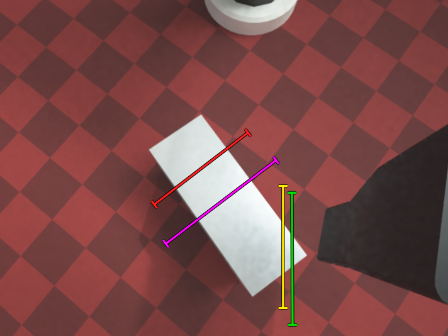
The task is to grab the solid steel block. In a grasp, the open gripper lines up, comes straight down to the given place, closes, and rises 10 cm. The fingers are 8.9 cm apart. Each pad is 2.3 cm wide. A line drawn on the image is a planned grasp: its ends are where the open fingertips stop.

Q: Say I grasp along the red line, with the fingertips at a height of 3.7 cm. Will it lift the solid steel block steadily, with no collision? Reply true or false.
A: false
